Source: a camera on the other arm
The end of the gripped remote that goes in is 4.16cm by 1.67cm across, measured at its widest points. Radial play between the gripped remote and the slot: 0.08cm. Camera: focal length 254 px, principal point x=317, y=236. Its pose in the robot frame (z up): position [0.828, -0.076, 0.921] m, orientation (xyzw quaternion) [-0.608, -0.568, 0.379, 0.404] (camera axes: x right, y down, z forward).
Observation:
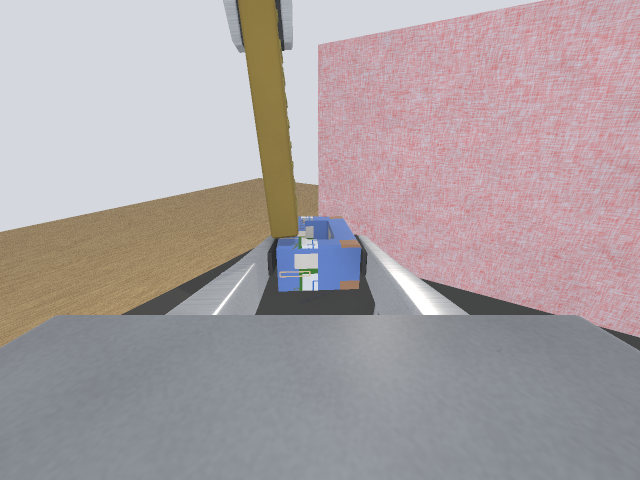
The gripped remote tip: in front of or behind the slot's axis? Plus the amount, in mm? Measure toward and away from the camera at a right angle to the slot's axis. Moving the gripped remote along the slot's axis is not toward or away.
Can't tell exactly from this view: somewhere between 9.0 mm in front and 1.0 mm behind. I'd look again from closer, or from another side.
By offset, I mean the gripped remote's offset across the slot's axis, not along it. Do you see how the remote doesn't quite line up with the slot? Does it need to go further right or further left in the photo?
It needs to go further right.
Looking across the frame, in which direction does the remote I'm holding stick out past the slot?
To the left.
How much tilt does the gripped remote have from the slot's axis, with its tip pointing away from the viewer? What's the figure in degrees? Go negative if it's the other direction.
-0.1
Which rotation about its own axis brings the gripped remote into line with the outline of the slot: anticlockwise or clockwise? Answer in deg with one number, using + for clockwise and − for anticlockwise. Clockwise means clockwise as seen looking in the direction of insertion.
0.8
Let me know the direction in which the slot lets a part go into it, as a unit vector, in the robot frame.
[0.05, -0.01, -1.00]
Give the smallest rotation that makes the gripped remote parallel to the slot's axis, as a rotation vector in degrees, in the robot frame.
[-4, 0, 0]
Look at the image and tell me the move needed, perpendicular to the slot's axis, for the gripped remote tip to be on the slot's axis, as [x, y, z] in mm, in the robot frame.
[-2.4, 22.1, -0.3]
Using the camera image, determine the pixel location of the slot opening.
x=318, y=228
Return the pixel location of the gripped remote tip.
x=286, y=228
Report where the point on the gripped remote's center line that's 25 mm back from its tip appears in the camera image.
x=281, y=191
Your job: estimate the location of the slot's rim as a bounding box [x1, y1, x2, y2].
[304, 220, 335, 239]
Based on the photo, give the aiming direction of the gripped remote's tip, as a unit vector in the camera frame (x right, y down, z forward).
[0.07, 0.94, 0.34]
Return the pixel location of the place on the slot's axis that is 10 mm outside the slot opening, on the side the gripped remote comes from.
x=318, y=214
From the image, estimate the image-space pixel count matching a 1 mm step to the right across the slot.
1.4
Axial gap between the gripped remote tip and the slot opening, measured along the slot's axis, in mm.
1.6 mm
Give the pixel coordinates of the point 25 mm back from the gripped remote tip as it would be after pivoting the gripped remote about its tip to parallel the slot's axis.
x=284, y=191
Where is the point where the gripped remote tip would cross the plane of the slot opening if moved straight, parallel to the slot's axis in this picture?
x=286, y=230
